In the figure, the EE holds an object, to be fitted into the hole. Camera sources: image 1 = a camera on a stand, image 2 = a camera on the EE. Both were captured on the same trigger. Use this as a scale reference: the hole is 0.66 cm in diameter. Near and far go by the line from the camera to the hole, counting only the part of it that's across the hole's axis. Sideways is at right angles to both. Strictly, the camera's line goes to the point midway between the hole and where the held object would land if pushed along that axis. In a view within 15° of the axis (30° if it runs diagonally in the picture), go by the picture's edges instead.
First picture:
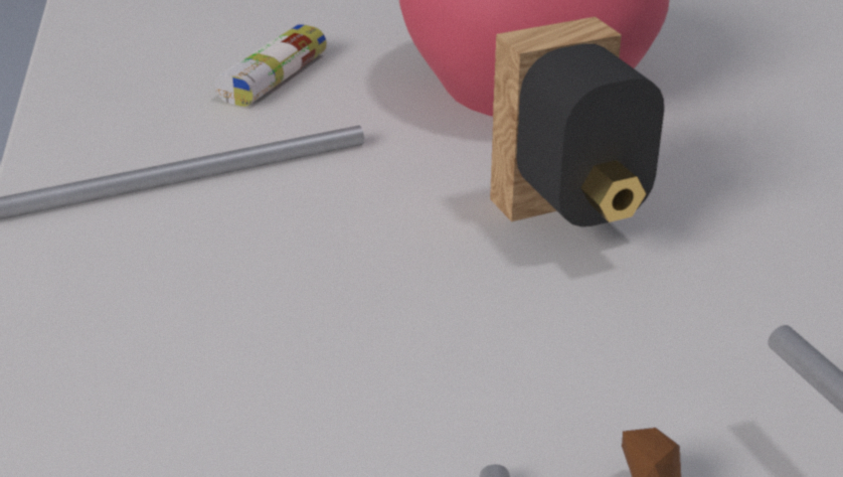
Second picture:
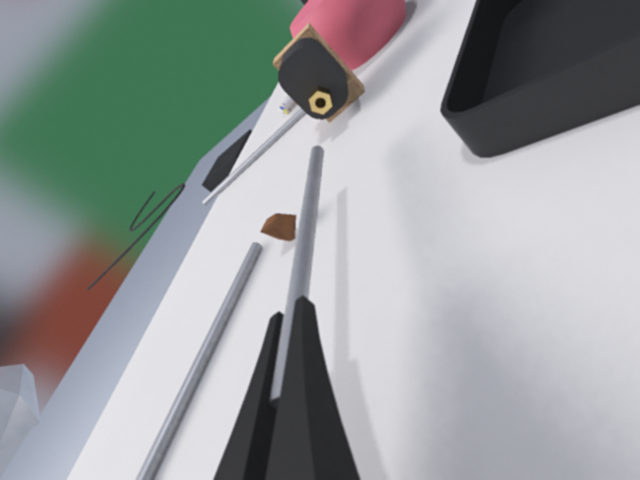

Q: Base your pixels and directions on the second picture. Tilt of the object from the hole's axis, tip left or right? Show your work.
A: Tip at (317, 151)
50 mm back along its center line: (309, 211)
If it were straight, that would be at (314, 211)
The difference has a component of 5.1 px left
At about 2.69 px/mm, that's 5.1 / 2.69 = 1.9 mm
Its tail end leans asin(1.9 / 50) = 2° that way, so its tip points right
So: right
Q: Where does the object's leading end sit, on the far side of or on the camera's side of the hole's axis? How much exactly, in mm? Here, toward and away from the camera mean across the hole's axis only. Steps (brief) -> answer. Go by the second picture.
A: The second picture: tip at (317, 151), hole at (320, 103)
The first picture: tip at (780, 337), hole at (622, 199)
Let g be the gap along the axis, d the offset away from the second picture's camera, and s the offset to the right in the second picture
s ≈ -0.4 mm
In the second picture it looks 21.5 mm out along the axis: 0.34 g + 0.94 d = 21.5
In the first picture it looks 44.8 mm out along the axis: 0.71 g + 0.71 s = 44.8
Solving: g = 63.5 mm, d = -0.1 mm
So: 0.1 mm to the camera's side
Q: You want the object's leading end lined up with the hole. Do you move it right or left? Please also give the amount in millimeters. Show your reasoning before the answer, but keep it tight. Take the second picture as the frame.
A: Tip at (317, 151), hole at (320, 103)
Gap along the axis ≈ 63.7 mm
Pushed straight in, it lands at (319, 102)
Its miss has a component of 0.7 px left
Scale that way ≈ 1.74 px/mm
Offset = 0.7 / 1.74 = 0.4 mm
So: 0.4 mm right
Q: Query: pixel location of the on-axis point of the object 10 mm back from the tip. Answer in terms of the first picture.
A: (809, 363)
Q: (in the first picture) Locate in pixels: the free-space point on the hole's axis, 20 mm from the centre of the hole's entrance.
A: (666, 238)
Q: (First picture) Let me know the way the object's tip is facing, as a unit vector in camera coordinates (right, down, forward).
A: [-0.38, -0.48, 0.79]
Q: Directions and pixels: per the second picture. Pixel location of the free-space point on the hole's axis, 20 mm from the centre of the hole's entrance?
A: (319, 116)
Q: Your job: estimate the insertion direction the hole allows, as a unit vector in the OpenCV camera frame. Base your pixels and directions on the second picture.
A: [0.02, -0.60, 0.80]
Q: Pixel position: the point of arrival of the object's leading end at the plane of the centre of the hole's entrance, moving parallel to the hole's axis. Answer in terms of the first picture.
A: (623, 197)
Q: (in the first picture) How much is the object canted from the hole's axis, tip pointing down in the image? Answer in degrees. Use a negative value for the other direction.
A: 0
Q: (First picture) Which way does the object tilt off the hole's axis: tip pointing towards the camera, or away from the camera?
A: away
